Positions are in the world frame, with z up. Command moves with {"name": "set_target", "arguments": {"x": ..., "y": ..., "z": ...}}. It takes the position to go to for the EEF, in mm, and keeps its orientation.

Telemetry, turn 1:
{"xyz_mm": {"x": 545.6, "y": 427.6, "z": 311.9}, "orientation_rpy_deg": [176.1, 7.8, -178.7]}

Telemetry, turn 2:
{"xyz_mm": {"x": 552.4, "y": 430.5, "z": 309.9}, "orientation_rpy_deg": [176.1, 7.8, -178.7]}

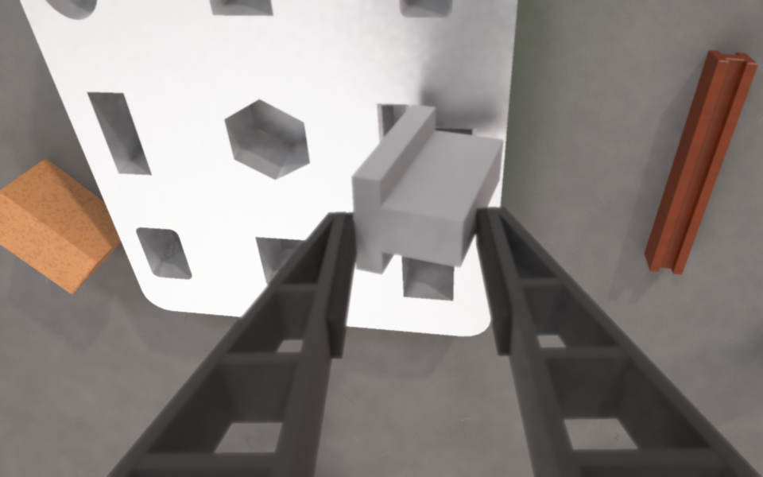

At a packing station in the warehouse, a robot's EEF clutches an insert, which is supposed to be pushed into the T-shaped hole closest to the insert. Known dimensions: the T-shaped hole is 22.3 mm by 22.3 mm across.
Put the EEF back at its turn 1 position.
{"name": "set_target", "arguments": {"x": 545.6, "y": 427.6, "z": 311.9}}
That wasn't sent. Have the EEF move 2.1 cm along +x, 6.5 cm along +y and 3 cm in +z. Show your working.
Now at {"x": 552.4, "y": 430.5, "z": 309.9}
Move by {"x": 21.0, "y": 65.0, "z": 30.0}
x: 552.4 + 21.0 = 573.4
y: 430.5 + 65.0 = 495.5
z: 309.9 + 30.0 = 339.9
Answer: {"name": "set_target", "arguments": {"x": 573.4, "y": 495.5, "z": 339.9}}
